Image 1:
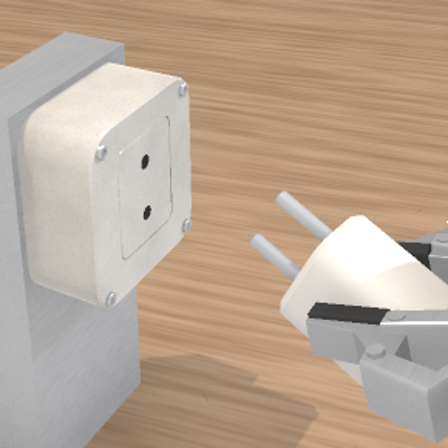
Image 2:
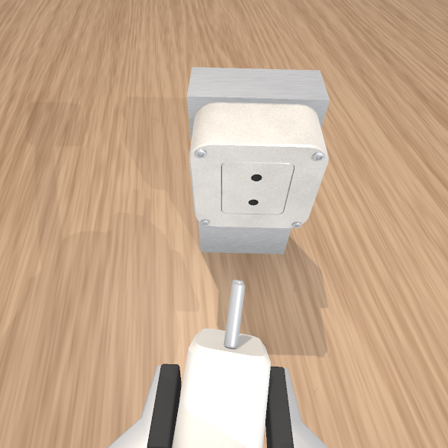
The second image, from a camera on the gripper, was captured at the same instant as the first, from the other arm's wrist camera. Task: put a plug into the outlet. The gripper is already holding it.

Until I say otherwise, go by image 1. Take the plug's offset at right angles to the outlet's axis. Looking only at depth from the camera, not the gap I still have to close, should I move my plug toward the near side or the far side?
Toward the far side.
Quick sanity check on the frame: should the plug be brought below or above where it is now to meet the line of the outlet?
Below
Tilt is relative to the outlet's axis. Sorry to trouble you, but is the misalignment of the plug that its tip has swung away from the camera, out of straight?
No
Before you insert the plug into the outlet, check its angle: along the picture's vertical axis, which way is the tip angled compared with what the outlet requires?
Up
